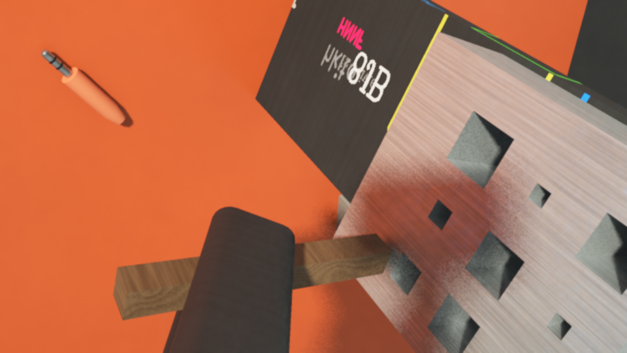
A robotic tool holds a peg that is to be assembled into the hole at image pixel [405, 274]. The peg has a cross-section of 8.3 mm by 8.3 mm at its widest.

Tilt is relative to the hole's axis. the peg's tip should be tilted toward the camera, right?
no

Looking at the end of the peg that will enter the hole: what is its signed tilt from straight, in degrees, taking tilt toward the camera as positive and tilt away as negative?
6°

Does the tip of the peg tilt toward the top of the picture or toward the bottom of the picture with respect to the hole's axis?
Up

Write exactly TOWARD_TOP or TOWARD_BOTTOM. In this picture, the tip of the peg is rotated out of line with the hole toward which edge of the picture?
TOWARD_TOP

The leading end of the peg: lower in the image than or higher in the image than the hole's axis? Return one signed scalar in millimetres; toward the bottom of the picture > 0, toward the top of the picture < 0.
-6.0

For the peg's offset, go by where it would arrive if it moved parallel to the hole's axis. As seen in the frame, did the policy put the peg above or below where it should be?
Above

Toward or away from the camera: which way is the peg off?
Away from the camera
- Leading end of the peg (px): (379, 253)
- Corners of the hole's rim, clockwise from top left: (402, 252), (421, 272), (407, 296), (389, 275)
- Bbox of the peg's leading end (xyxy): [367, 233, 392, 273]
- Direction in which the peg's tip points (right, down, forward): [0.83, -0.04, 0.56]
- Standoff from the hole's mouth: 2.0 mm
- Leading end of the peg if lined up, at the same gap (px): (400, 274)
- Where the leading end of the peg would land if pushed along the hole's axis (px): (384, 253)
